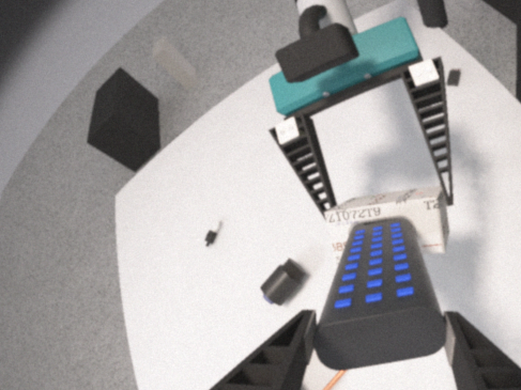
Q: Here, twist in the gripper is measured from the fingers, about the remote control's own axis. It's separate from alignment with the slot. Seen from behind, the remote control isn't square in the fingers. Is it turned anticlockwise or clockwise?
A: anticlockwise
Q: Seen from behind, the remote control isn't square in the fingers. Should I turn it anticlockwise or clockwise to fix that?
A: clockwise
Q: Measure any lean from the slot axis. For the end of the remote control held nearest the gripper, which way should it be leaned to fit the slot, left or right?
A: left
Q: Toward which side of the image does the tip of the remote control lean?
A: Left
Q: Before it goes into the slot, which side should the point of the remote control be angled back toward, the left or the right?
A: It should be angled back toward the right.
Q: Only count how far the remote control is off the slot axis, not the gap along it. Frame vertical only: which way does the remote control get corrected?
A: Toward the bottom
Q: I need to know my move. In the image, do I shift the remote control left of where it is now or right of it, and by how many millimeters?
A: Left of it, 1.7 mm
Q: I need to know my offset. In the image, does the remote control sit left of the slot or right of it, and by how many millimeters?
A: Right of it, 1.7 mm
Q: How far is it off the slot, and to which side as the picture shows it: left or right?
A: 1.7 mm to the right
